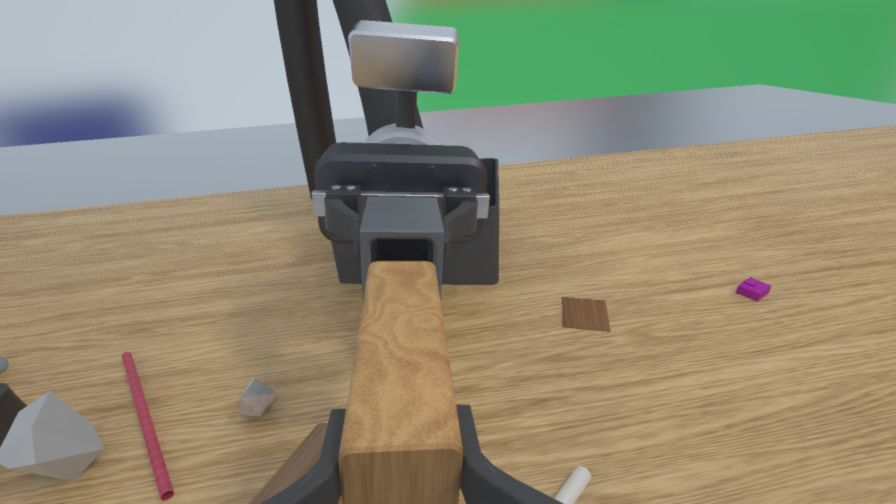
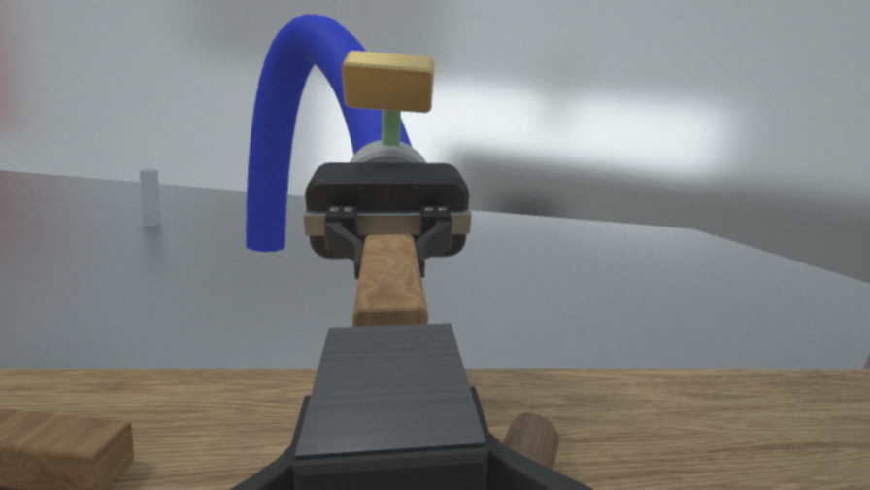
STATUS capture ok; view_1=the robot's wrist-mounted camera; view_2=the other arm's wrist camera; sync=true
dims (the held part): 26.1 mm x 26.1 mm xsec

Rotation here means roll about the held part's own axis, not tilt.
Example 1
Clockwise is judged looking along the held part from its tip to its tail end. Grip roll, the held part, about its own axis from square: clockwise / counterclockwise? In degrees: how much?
0°
